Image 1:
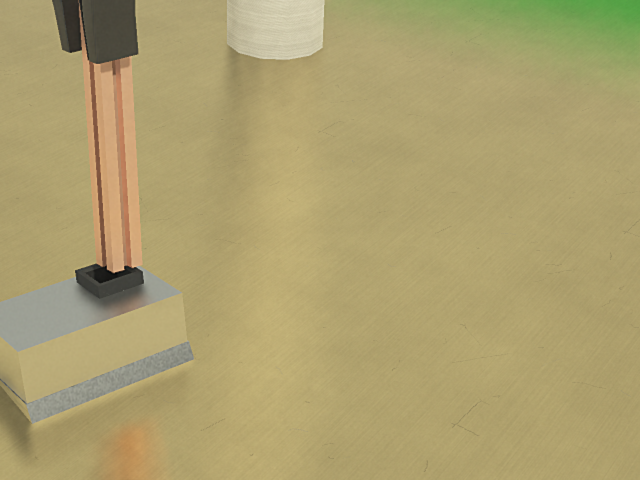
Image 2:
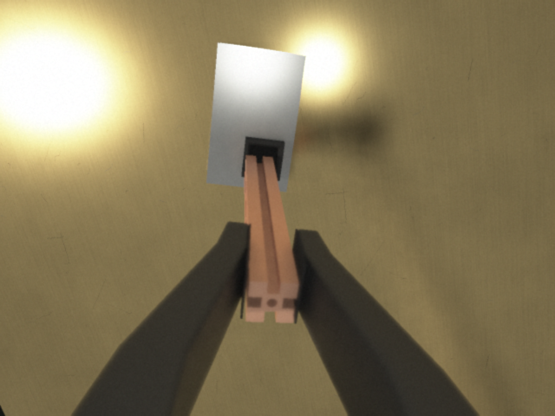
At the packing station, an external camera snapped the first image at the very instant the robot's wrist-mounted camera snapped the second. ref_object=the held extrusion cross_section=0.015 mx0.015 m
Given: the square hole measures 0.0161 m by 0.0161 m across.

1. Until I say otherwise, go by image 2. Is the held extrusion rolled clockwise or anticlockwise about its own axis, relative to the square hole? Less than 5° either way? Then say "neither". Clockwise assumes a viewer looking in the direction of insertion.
neither
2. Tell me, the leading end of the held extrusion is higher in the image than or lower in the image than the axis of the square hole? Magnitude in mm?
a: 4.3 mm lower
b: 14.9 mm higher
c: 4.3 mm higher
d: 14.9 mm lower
a
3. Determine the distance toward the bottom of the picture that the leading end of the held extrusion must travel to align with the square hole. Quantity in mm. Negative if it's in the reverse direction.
-4.3
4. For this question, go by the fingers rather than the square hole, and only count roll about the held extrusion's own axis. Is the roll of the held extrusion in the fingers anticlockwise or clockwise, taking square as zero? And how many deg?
Anticlockwise, 2.1°
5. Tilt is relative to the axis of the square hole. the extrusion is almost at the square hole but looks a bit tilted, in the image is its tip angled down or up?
its tip is angled up.
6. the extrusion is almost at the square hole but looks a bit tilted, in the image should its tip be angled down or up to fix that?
its tip should be angled down.
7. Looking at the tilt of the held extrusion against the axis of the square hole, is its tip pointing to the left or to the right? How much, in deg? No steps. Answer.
Left, 1.4°
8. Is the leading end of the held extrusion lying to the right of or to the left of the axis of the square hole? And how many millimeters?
Left, 2.8 mm
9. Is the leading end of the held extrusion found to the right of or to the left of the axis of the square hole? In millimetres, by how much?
Left, 2.8 mm
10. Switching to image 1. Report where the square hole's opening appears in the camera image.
[108, 270]
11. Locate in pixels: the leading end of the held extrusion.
[119, 264]
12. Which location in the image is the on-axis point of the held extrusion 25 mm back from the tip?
[116, 211]
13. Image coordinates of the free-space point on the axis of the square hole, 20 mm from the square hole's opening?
[103, 230]
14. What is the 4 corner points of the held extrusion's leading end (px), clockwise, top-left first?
[96, 263], [125, 256], [142, 264], [113, 272]
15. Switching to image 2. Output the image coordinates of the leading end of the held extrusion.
[258, 168]
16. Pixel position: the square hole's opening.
[262, 160]
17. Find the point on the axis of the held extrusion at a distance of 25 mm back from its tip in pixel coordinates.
[259, 185]
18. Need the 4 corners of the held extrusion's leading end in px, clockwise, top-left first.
[245, 155], [272, 157], [270, 181], [244, 180]
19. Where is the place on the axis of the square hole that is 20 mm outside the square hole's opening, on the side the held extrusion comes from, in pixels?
[263, 169]
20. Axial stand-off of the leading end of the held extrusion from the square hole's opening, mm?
2.6 mm
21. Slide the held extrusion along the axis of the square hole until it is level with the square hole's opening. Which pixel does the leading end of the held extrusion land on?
[258, 167]
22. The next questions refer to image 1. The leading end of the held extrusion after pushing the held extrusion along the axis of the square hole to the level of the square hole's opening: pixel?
[120, 269]
